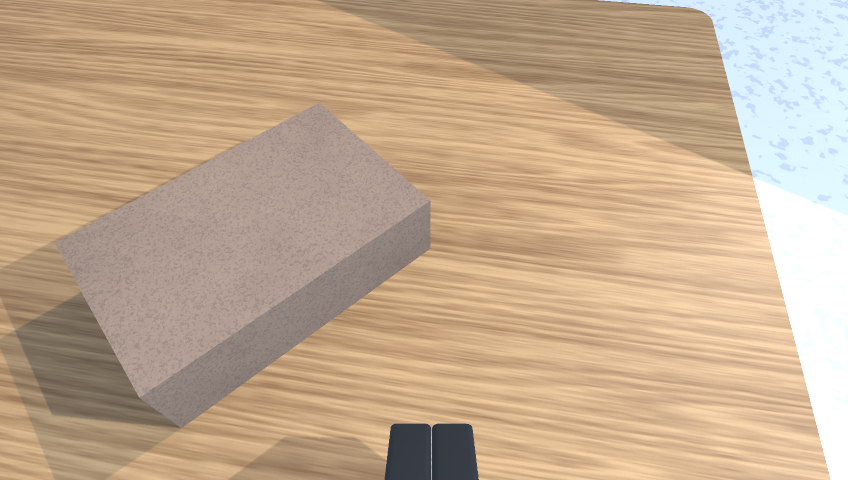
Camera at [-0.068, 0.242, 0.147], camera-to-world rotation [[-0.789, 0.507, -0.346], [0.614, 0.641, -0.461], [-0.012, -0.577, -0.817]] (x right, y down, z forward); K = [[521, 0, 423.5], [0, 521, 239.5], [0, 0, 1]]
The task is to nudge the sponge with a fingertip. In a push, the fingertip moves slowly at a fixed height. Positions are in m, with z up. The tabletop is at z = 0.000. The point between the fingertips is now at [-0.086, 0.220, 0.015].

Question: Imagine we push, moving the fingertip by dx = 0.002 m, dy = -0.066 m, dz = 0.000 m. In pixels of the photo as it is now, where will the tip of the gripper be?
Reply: [288, 278]

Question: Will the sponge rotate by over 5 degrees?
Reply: No.

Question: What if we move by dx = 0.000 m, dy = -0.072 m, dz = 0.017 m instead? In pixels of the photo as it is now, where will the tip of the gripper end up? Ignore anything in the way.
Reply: [270, 227]

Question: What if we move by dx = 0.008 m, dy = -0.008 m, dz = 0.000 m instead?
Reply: [385, 452]
